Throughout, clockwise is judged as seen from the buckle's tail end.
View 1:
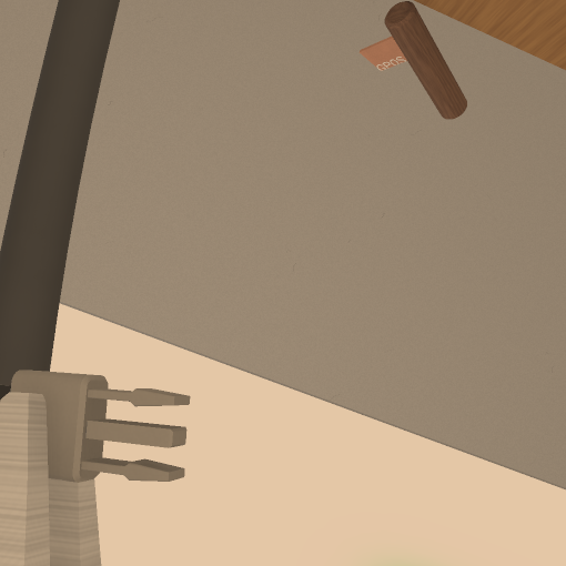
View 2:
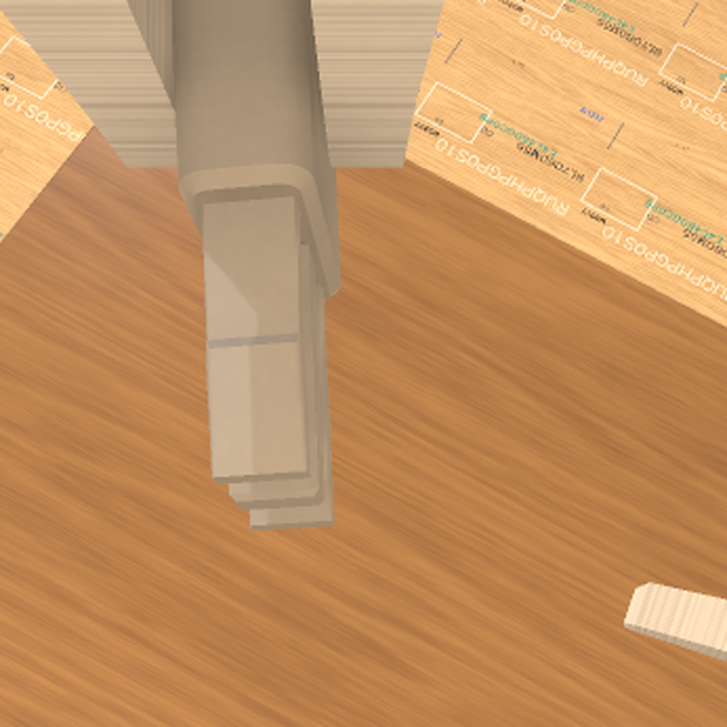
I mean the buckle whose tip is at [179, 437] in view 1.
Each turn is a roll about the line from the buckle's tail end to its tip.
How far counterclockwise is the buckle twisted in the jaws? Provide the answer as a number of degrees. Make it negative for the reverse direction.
-4.6
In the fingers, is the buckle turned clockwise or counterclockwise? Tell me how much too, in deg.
4.6 degrees clockwise
